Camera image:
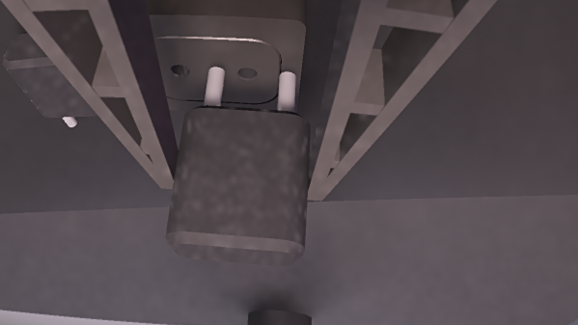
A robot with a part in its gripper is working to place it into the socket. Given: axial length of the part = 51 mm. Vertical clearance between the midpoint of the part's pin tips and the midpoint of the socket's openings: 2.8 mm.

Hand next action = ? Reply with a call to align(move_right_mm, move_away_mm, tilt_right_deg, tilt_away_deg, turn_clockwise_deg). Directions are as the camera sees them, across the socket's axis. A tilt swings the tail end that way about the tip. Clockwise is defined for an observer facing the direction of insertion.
align(-10.6, 5.9, 0, -1, -1)

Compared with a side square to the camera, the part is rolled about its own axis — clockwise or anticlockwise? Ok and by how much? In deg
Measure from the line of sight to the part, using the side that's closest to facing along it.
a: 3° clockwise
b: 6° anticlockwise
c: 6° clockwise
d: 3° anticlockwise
d
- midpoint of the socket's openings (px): (213, 72)
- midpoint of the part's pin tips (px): (252, 72)
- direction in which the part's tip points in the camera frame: [0.09, -0.94, 0.34]
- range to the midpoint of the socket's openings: 14.8 cm
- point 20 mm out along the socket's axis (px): (204, 133)
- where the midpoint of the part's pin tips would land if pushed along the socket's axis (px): (253, 64)
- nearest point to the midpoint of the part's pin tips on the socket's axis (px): (212, 80)
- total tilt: 1°
